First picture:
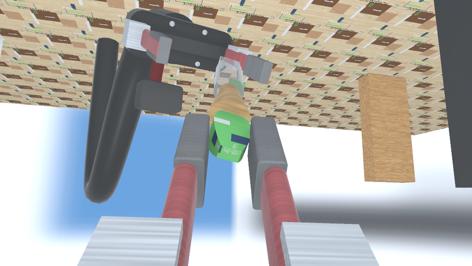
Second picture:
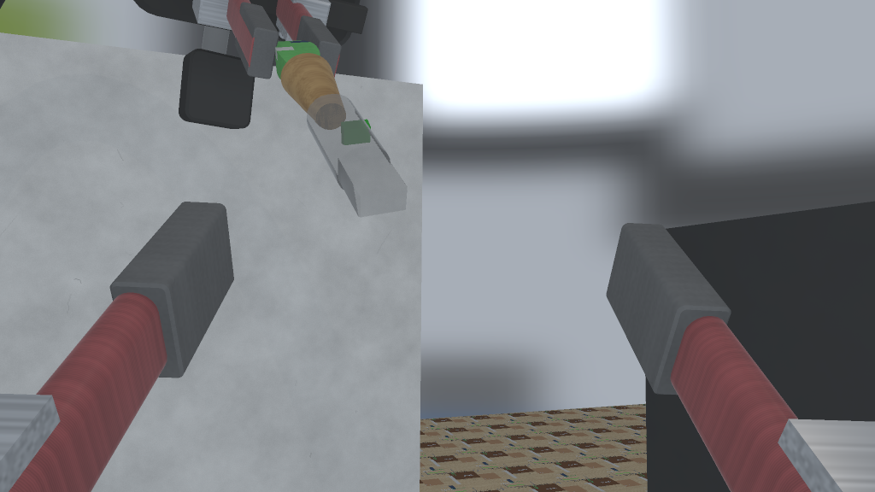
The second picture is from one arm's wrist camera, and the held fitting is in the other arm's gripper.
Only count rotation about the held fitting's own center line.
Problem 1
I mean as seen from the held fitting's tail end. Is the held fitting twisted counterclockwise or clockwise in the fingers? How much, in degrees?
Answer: Clockwise, 14 degrees
